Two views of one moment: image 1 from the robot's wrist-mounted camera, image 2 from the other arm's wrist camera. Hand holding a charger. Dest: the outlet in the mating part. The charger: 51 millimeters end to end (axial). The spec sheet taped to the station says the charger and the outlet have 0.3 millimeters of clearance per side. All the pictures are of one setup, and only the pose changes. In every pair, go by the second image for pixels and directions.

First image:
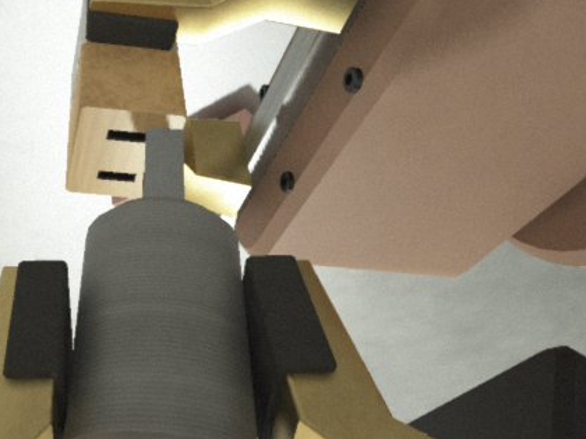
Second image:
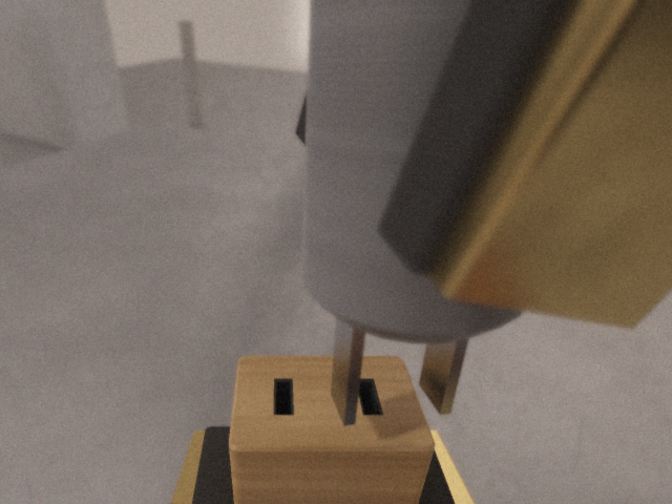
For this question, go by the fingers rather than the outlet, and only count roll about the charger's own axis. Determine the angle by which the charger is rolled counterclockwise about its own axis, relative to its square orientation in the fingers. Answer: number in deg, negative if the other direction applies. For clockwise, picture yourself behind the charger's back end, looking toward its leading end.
0

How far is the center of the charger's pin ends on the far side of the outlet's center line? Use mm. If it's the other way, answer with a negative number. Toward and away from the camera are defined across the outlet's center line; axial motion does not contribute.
-4.0

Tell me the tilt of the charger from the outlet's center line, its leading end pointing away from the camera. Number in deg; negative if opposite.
-4

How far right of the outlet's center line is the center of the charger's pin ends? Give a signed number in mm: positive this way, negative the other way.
8.7

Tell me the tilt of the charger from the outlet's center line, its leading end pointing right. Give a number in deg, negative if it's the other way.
1

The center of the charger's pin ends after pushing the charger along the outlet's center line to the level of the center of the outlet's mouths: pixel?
(384, 426)

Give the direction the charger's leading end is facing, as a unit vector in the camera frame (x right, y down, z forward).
[0.00, 0.88, 0.48]

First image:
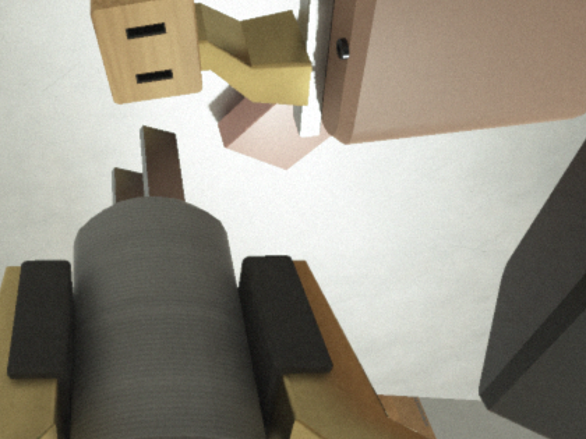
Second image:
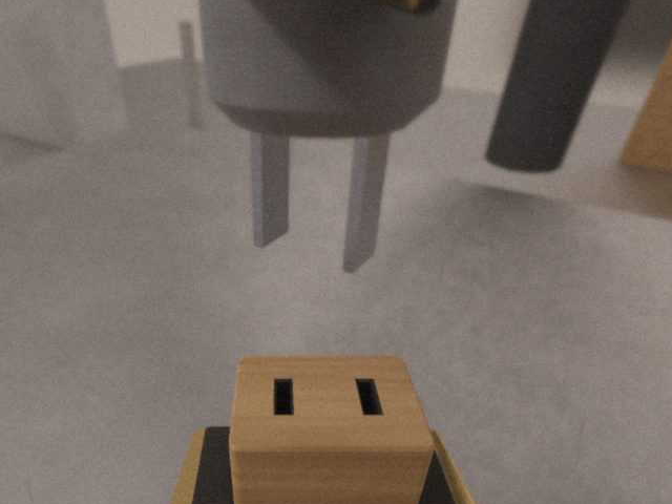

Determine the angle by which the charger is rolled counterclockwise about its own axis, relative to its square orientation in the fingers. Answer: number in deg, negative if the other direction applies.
-22

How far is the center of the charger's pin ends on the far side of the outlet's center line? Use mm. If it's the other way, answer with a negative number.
3.1

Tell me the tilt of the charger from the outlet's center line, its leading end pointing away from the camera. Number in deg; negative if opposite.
0

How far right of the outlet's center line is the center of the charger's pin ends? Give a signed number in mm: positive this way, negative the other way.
-3.1

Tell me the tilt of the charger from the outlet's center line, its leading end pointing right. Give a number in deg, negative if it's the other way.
0

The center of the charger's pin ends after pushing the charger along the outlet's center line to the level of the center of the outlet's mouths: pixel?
(306, 380)

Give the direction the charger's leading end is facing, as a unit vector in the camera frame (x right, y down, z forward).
[0.00, 0.84, 0.55]

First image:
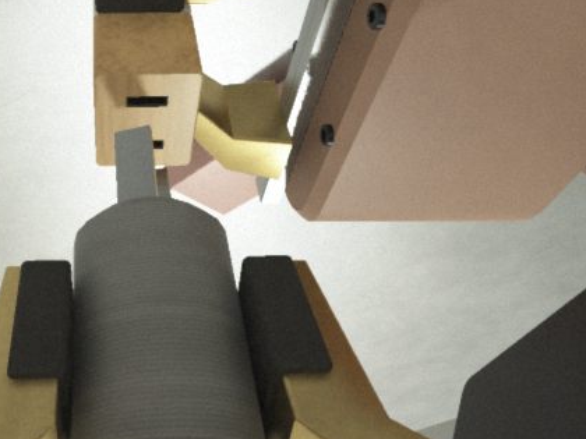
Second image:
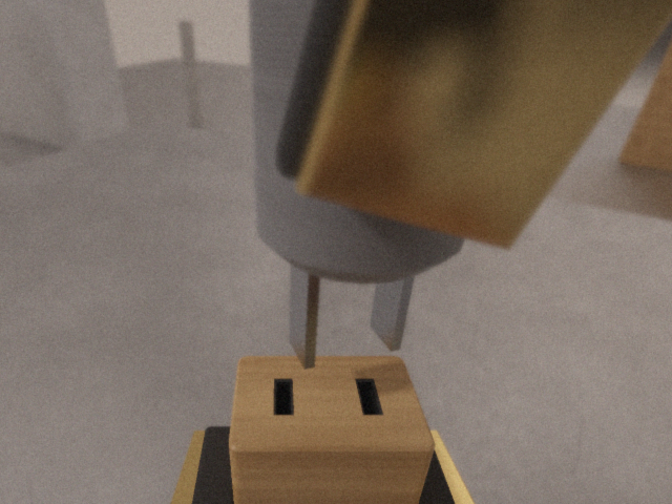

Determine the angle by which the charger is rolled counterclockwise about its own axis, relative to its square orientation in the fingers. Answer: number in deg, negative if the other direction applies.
17

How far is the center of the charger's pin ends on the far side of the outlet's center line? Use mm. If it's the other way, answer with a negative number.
1.5

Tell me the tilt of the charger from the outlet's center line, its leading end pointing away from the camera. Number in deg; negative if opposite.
0

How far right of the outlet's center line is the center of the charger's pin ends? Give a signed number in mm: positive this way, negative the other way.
1.9

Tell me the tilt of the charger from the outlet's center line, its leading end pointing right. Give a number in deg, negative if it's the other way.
0

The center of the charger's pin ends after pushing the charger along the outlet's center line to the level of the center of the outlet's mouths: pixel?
(339, 390)

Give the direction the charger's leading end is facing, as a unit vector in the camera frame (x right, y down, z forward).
[0.00, 0.83, 0.55]

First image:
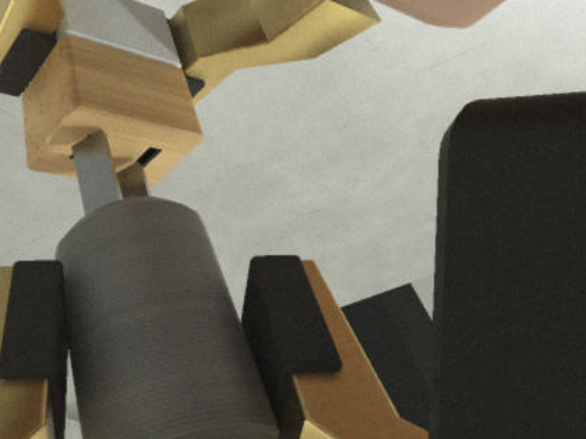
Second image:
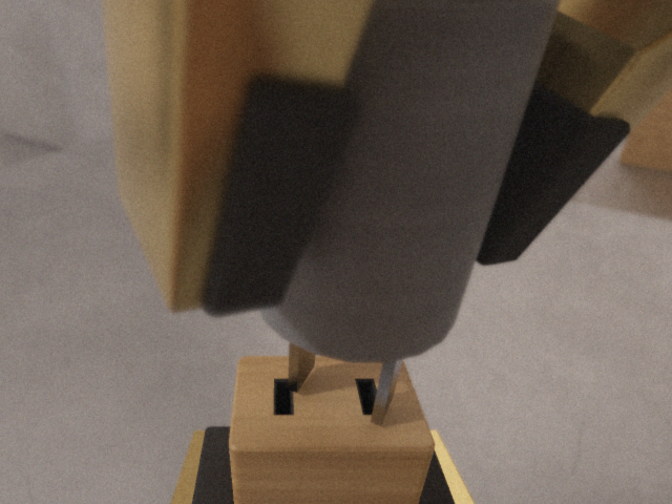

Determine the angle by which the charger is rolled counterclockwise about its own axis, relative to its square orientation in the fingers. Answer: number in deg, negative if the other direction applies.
32

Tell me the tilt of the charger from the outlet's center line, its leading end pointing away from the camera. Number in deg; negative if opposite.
5

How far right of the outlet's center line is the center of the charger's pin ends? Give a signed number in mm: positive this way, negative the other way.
2.1

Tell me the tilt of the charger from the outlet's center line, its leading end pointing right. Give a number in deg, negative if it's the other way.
-1

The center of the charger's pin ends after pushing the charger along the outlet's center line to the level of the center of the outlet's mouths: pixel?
(340, 397)

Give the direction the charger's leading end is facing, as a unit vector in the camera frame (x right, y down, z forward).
[0.00, 0.78, 0.62]

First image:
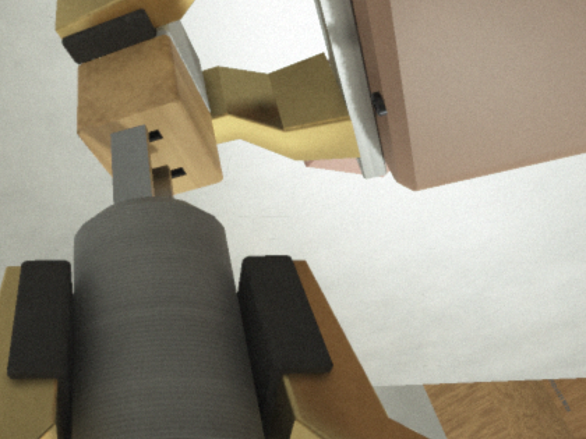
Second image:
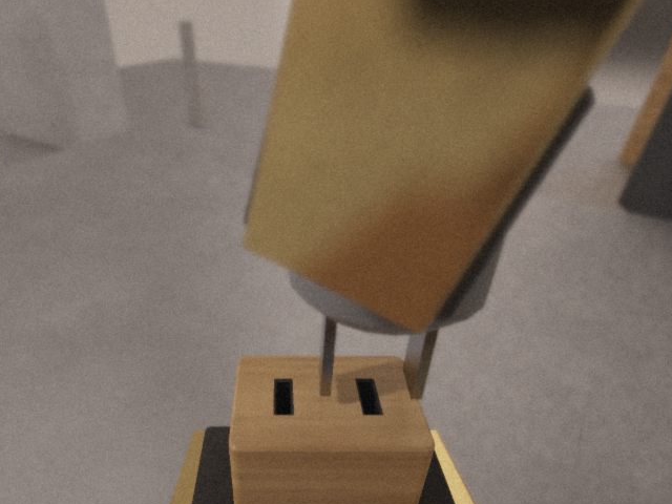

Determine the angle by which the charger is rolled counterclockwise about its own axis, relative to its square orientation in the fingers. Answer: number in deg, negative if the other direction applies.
22

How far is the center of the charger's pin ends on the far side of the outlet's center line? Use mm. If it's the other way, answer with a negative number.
1.5

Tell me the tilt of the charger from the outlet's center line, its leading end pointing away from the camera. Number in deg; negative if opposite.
0

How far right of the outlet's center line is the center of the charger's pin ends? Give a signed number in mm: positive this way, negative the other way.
5.8

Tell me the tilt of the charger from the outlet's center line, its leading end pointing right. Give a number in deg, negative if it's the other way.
0

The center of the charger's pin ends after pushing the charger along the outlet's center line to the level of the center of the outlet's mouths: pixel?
(366, 394)

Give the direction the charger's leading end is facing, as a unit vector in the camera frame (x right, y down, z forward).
[0.00, 0.84, 0.55]
